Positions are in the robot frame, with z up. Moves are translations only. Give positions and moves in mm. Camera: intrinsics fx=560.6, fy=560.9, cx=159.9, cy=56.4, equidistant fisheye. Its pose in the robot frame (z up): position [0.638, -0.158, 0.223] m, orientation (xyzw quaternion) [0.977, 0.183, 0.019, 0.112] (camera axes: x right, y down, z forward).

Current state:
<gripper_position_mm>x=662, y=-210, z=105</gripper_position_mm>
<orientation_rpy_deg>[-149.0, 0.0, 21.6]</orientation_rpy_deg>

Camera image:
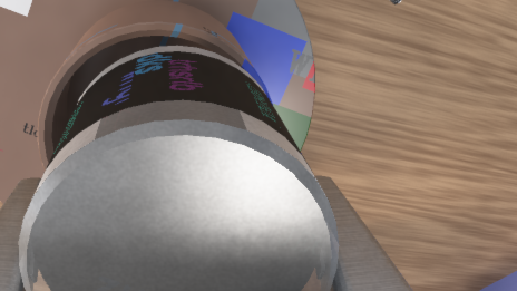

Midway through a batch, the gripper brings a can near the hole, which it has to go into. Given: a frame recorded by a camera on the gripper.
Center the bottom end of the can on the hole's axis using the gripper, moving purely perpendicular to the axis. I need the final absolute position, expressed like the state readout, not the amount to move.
x=657, y=-211, z=105
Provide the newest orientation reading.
[-149.0, 0.0, 21.6]
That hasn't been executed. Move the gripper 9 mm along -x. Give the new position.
x=653, y=-210, z=105
